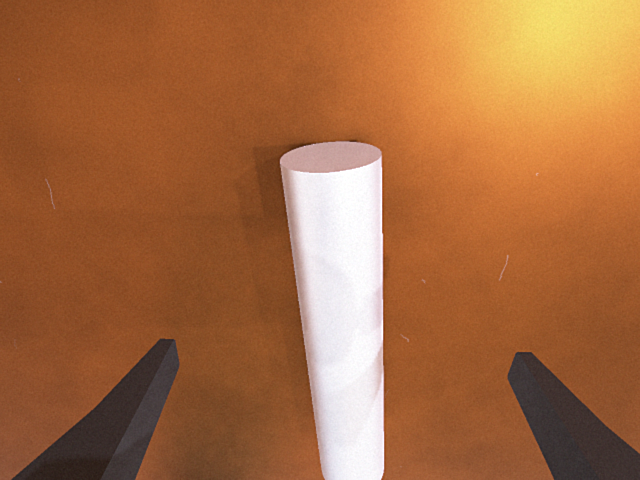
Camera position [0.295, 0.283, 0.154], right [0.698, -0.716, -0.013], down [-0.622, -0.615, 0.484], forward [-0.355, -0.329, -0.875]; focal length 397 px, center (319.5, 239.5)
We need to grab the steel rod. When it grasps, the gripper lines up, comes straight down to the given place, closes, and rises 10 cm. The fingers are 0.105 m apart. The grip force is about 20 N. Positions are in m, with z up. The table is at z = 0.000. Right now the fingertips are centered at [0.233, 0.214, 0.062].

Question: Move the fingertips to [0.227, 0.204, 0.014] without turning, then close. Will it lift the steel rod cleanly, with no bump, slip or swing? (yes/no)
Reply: no
